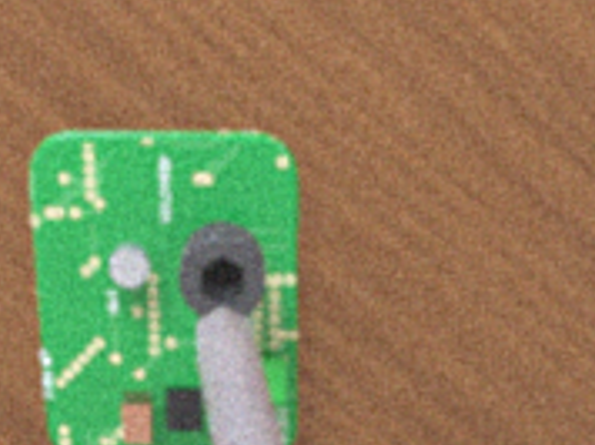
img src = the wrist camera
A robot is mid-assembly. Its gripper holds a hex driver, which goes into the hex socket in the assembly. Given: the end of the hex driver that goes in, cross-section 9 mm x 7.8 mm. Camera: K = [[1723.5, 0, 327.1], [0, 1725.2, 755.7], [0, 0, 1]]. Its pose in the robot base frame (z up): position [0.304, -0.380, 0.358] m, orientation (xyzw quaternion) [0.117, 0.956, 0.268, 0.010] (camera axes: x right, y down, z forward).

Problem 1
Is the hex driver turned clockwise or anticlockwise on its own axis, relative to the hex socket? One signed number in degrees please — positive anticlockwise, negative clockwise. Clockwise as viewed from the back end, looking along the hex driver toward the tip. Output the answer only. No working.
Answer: +1

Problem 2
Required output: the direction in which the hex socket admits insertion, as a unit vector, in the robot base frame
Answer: [0.00, 0.00, -1.00]

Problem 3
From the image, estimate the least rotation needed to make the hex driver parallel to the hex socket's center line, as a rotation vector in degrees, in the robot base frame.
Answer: [4, 4, 0]

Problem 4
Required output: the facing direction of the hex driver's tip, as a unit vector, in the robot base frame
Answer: [0.07, -0.07, -0.99]

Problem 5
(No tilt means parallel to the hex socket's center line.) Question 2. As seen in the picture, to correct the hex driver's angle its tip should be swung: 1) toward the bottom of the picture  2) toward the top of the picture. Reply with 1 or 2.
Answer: 1

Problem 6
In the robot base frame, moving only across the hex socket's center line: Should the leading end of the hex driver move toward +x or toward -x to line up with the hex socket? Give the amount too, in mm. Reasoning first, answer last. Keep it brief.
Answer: Move to the right ≈ -0.9 mm, along [-0.97, 0.23, 0.00]
Move toward the bottom of the picture ≈ 10.5 mm, along [0.23, 0.97, 0.00]
x: -0.9 × -0.97 + 10.5 × 0.23 = 3.3 mm
Answer: +x, 3.3 mm

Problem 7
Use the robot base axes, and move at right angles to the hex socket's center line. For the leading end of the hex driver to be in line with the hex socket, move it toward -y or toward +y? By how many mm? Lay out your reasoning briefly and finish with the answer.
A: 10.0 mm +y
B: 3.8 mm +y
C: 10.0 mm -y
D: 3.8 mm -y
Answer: Move to the right ≈ -0.9 mm, along [-0.97, 0.23, 0.00]
Move toward the bottom of the picture ≈ 10.5 mm, along [0.23, 0.97, 0.00]
y: -0.9 × 0.23 + 10.5 × 0.97 = 10.0 mm
Answer: A

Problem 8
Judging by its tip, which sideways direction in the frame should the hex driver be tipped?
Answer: Right

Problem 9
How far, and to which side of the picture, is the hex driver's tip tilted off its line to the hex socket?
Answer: 5° to the left

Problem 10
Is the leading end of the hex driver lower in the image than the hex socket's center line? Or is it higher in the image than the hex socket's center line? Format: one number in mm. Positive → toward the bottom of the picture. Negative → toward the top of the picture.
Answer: -10.5

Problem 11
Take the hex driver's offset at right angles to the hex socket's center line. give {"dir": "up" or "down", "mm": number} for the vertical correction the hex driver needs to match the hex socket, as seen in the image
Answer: {"dir": "down", "mm": 10.5}

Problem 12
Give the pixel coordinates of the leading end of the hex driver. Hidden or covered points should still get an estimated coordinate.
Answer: [222, 334]

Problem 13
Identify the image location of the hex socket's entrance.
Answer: [222, 281]

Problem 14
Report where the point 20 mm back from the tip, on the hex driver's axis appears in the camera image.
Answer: [234, 384]

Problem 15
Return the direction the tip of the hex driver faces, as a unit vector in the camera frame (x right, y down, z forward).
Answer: [-0.13, -0.55, 0.82]

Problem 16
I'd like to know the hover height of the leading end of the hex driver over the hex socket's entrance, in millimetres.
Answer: 66.5 mm

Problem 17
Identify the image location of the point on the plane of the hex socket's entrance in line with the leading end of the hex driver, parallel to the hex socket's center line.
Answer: [225, 223]
